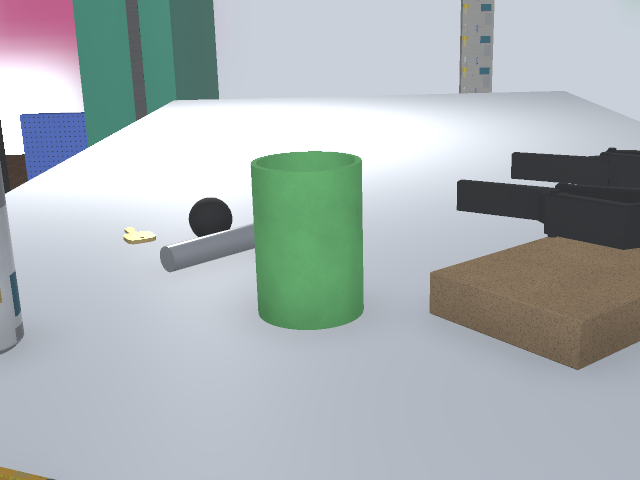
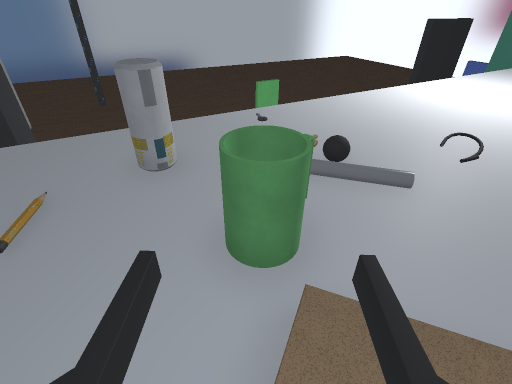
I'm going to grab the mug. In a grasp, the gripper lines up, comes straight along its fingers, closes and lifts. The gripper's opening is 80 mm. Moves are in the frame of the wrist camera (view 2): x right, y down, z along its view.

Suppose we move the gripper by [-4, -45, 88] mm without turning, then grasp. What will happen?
It slips out as the fingers close.

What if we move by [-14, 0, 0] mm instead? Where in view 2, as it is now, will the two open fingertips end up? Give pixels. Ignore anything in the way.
[124, 265] and [321, 268]

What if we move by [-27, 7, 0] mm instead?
[91, 282] and [288, 286]
